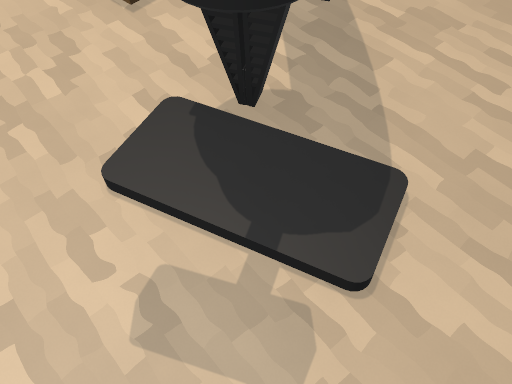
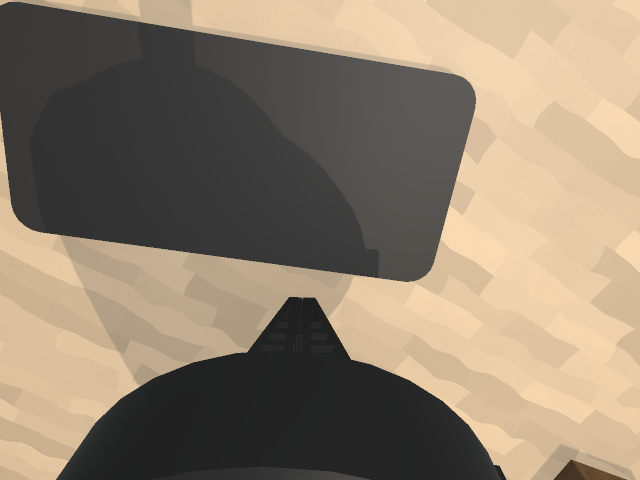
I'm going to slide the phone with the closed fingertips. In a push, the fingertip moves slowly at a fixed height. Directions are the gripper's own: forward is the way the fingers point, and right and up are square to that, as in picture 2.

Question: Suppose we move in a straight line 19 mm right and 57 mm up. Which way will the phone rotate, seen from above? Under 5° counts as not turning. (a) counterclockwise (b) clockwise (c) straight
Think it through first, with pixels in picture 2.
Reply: The push goes from (302, 313) to (359, 165).
In picture 2, it goes mostly up.
The center of mass is at (237, 156).
The push's line passes right of the center of mass.
Pushing up, right of the center of mass, turns it counterclockwise.
Answer: a
